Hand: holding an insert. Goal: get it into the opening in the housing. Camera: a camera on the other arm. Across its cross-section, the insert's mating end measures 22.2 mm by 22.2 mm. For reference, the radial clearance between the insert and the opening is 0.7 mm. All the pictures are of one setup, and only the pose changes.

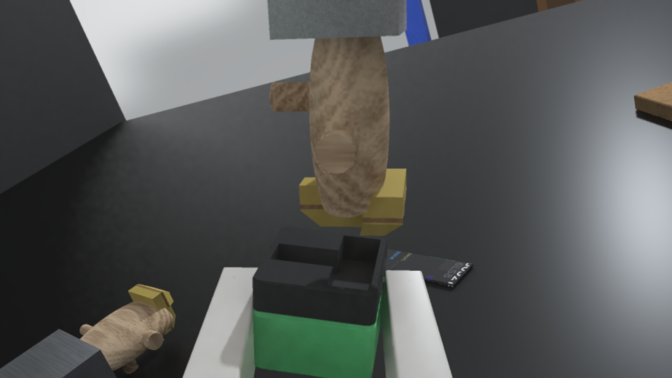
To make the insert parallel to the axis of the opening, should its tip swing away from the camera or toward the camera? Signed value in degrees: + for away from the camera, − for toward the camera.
+6
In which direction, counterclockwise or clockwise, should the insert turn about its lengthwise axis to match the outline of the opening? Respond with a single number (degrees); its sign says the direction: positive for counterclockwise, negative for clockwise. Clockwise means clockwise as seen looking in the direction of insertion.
-1
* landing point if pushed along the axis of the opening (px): (351, 262)
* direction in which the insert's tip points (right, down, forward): [0.04, 0.96, 0.28]

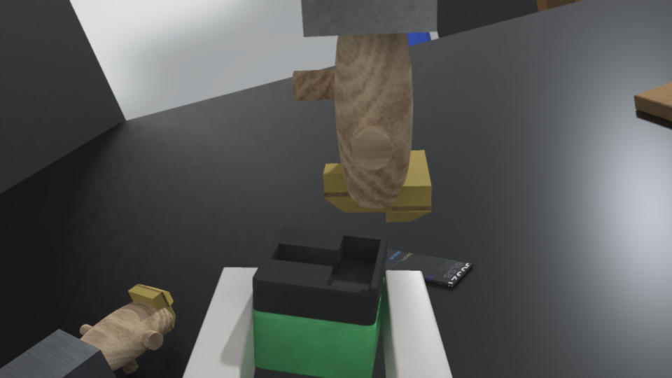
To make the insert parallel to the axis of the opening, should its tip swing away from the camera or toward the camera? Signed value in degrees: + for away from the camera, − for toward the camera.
0
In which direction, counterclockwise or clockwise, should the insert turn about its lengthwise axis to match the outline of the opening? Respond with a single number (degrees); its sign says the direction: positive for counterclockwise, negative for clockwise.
-5
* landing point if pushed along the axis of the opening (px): (373, 257)
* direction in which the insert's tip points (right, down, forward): [0.05, 0.93, 0.37]

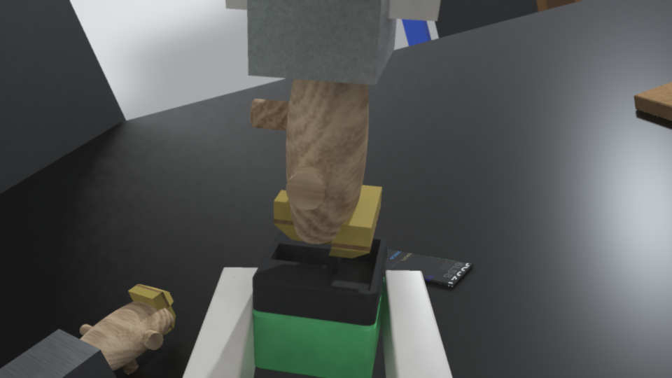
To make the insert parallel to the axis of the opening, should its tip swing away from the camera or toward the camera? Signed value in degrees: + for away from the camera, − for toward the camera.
0
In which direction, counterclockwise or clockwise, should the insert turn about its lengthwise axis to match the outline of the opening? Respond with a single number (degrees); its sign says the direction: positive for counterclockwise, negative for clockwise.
0
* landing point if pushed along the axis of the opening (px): (324, 256)
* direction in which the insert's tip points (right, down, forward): [-0.04, 0.92, 0.38]

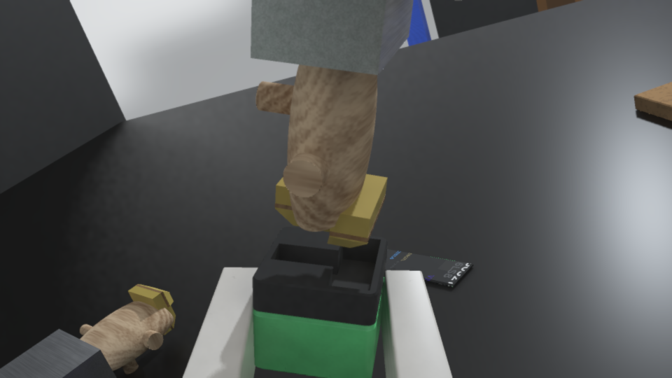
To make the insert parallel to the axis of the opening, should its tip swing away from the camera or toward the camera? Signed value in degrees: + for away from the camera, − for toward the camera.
-2
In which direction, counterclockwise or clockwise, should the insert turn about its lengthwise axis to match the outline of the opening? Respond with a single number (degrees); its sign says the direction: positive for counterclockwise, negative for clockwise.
+4
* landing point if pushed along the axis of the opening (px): (325, 256)
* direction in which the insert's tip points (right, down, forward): [-0.08, 0.91, 0.41]

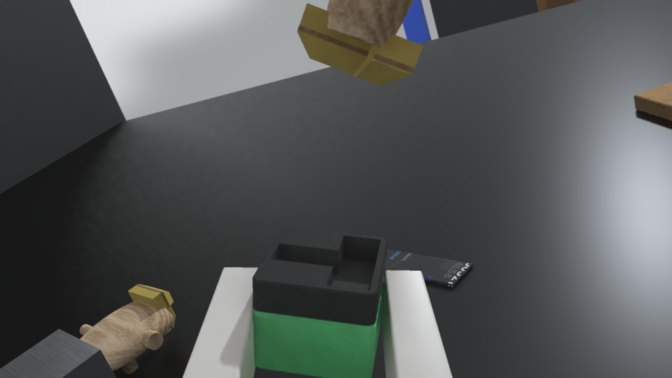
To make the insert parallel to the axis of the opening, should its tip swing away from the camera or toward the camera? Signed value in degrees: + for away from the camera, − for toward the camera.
+9
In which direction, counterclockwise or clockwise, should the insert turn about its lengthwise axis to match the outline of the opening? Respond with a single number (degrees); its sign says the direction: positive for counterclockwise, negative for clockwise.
-13
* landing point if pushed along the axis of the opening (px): (334, 255)
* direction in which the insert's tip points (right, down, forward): [-0.35, 0.91, 0.22]

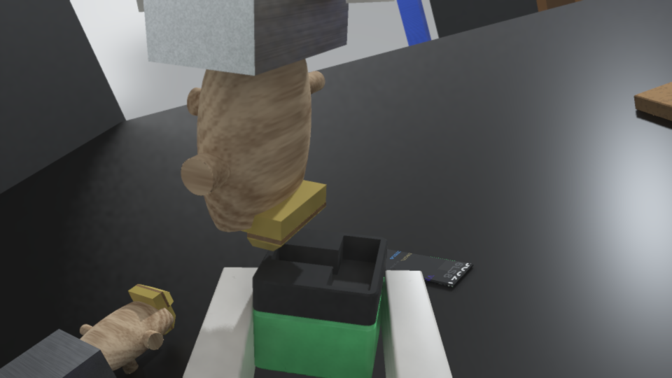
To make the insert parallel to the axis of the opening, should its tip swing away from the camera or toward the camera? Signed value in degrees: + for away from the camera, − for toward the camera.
0
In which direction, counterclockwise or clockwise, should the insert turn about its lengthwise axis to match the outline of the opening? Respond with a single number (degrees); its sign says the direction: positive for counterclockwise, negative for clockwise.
+13
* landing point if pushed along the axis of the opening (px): (260, 250)
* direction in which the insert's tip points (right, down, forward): [-0.04, 0.92, 0.38]

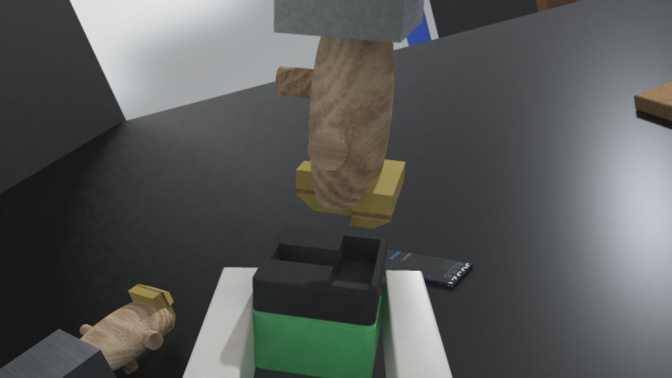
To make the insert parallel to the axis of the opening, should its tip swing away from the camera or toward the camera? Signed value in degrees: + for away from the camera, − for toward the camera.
+1
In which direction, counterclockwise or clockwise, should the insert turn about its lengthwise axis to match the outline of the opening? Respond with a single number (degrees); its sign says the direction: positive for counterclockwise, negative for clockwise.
+3
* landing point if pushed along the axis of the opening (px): (344, 254)
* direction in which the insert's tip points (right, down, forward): [-0.05, 0.93, 0.36]

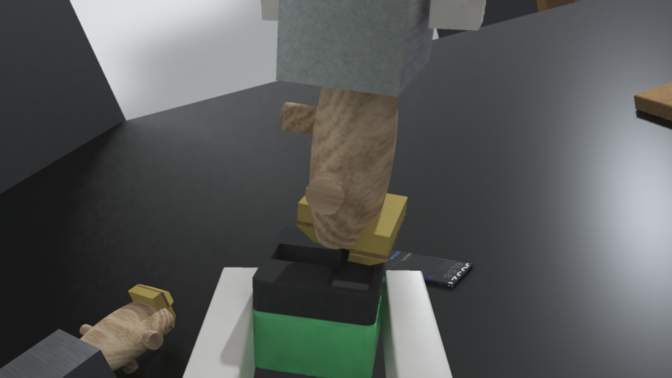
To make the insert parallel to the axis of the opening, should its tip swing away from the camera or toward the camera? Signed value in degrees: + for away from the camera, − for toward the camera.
0
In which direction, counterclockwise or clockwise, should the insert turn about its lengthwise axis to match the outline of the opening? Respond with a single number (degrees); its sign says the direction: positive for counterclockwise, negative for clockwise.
+6
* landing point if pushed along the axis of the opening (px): (346, 255)
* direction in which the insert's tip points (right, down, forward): [-0.07, 0.92, 0.38]
